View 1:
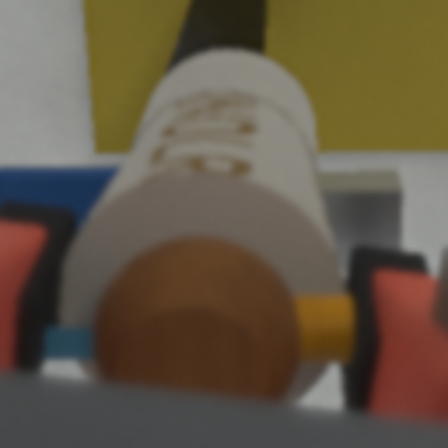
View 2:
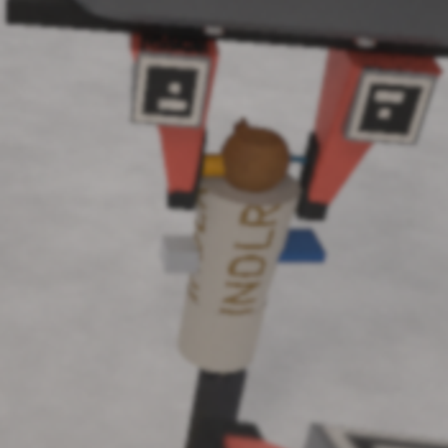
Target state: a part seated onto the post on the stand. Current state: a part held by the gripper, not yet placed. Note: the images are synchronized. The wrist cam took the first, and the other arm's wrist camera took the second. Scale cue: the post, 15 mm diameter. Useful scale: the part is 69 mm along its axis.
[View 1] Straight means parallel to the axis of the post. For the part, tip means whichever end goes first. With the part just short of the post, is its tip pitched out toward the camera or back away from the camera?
Back away from the camera
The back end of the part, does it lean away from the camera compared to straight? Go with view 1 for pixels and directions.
No
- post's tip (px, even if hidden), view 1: (206, 119)
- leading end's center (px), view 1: (230, 133)
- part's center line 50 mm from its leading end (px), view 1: (207, 281)
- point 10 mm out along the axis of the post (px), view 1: (201, 143)
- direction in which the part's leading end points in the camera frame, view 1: [-0.01, -0.36, 0.93]
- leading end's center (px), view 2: (215, 349)
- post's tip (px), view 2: (224, 364)
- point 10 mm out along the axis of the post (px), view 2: (229, 337)
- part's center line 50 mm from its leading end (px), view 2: (245, 202)
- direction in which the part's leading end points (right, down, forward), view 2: [-0.05, 0.77, 0.63]
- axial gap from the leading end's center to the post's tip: 5.7 mm
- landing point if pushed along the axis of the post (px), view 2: (212, 364)
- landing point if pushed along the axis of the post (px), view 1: (232, 119)
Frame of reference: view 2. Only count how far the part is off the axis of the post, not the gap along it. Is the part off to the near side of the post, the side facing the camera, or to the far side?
near
